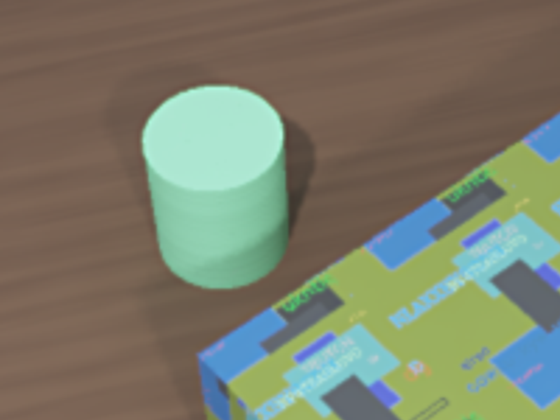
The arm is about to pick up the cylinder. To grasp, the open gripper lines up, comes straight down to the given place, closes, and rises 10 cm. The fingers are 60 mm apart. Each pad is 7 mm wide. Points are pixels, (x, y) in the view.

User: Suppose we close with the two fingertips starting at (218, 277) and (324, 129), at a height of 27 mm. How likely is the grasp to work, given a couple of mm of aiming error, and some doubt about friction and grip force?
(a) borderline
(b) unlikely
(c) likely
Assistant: b
